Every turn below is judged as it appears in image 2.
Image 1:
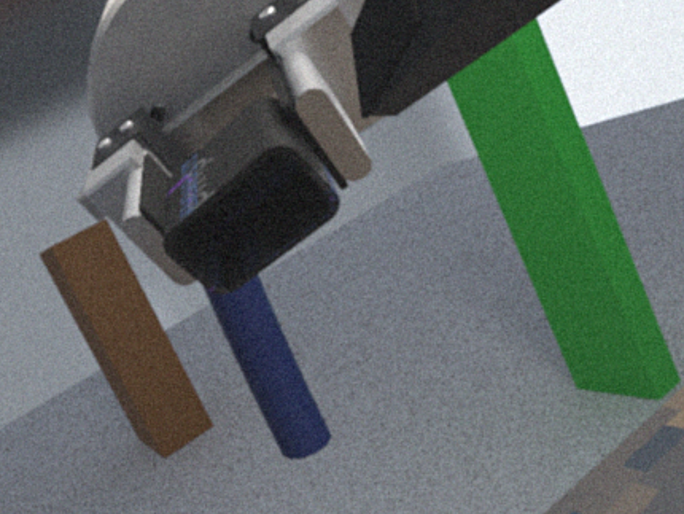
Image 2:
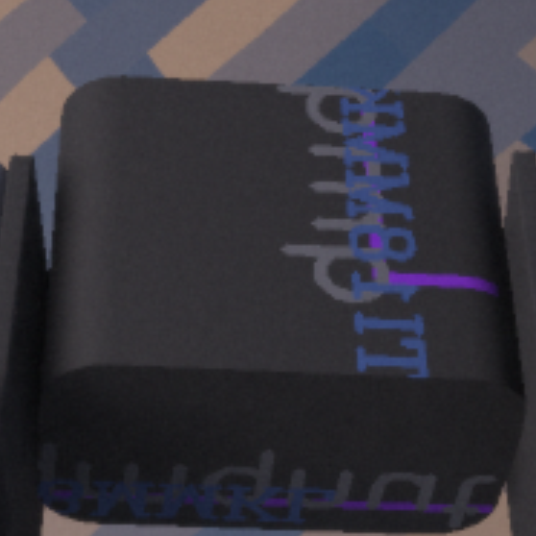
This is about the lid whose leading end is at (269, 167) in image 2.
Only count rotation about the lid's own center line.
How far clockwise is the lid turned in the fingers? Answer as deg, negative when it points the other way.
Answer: 6

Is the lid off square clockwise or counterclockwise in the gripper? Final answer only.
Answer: Clockwise

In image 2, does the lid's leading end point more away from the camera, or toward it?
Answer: Away
